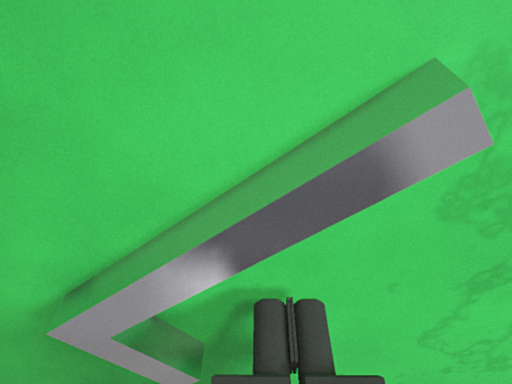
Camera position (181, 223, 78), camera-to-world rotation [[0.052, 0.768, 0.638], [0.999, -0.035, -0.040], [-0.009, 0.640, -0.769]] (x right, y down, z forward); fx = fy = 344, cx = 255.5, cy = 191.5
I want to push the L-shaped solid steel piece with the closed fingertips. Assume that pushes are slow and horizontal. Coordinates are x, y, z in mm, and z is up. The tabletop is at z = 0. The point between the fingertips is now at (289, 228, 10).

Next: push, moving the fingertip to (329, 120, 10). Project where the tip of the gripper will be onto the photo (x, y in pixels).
(40, 359)

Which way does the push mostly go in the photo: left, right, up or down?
left

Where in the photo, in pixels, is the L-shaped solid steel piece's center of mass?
(193, 274)

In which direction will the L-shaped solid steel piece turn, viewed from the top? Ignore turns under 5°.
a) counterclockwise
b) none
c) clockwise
c

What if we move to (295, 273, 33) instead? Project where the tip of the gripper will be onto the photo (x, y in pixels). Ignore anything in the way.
(441, 377)

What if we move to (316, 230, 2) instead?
(291, 323)

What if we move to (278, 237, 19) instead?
(319, 308)
